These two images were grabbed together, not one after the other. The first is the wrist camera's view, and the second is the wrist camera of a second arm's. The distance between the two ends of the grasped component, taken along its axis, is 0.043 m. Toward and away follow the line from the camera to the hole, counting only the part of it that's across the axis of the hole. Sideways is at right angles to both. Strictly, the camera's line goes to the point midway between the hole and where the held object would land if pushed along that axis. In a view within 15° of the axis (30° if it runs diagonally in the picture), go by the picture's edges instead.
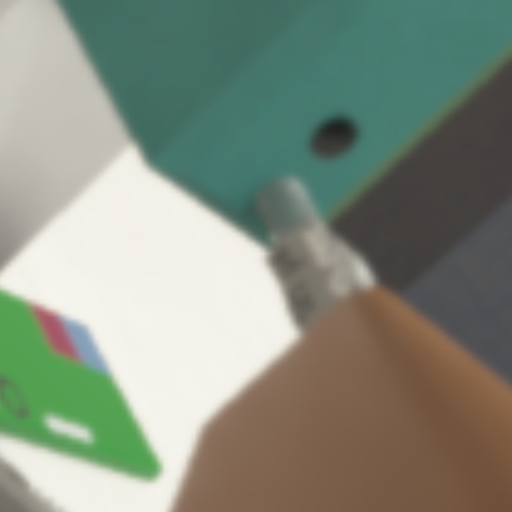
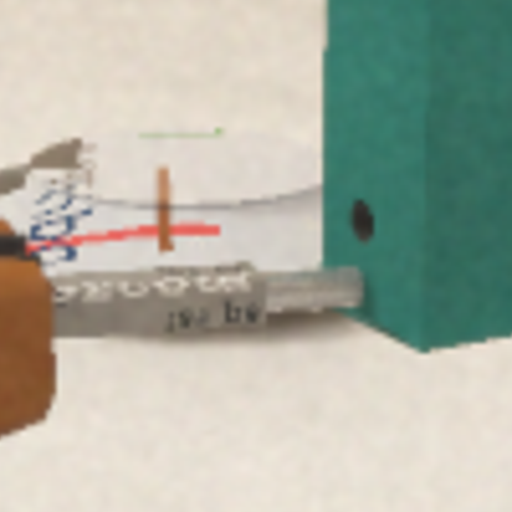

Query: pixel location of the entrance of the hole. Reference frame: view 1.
(333, 138)

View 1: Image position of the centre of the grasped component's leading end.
(280, 198)

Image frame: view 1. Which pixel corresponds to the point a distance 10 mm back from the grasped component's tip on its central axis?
(315, 264)

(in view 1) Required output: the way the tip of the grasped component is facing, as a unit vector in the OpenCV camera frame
[-0.02, -0.39, 0.92]

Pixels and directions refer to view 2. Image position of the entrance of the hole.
(362, 220)

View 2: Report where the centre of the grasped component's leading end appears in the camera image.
(357, 285)

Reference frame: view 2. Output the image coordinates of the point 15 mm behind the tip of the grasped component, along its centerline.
(196, 296)

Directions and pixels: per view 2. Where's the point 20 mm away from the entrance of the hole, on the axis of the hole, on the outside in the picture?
(165, 250)

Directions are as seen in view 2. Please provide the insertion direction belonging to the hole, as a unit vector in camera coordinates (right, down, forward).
[0.85, -0.12, 0.51]

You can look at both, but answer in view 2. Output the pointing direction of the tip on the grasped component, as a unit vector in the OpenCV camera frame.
[0.95, -0.06, 0.30]

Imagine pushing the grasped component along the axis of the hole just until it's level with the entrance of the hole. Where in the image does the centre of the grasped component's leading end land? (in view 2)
(362, 285)

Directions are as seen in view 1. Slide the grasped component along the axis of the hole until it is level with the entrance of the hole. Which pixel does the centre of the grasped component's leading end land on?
(277, 194)

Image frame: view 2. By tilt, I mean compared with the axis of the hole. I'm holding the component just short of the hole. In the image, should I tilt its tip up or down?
Up

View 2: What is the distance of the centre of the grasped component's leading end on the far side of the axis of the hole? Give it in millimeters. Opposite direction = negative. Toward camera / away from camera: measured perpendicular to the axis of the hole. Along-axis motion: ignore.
1.7

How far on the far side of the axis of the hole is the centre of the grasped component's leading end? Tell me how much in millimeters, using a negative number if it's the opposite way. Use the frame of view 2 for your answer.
1.7

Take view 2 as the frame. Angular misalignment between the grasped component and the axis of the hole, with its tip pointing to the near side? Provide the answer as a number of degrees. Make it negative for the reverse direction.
13

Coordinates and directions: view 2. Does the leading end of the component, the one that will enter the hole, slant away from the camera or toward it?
toward
